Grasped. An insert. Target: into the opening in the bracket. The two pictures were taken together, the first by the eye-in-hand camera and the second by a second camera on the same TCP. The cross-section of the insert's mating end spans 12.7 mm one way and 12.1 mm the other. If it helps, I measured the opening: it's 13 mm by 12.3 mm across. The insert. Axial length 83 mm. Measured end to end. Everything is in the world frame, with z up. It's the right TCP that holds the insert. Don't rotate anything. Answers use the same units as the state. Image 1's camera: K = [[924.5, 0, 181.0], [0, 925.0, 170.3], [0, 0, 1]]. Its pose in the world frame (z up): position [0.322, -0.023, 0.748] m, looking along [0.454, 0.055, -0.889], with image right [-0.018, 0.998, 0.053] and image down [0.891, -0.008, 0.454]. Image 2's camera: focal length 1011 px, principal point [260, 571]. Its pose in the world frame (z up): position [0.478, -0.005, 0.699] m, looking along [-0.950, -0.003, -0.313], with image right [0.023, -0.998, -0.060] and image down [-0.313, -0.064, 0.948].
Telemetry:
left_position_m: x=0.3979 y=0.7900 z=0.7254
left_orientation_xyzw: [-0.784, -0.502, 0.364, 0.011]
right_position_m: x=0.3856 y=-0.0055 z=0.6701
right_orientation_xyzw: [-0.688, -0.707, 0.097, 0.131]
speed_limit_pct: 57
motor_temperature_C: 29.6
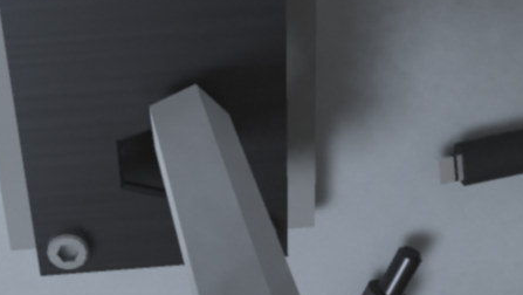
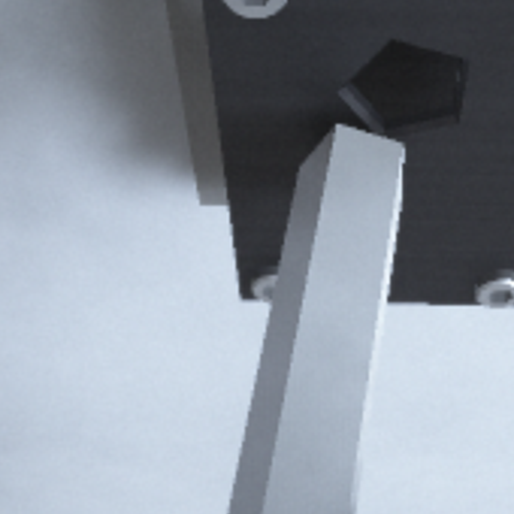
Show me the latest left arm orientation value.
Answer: [-0.784, -0.502, 0.364, 0.011]
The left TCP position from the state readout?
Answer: x=0.3979 y=0.7900 z=0.7254
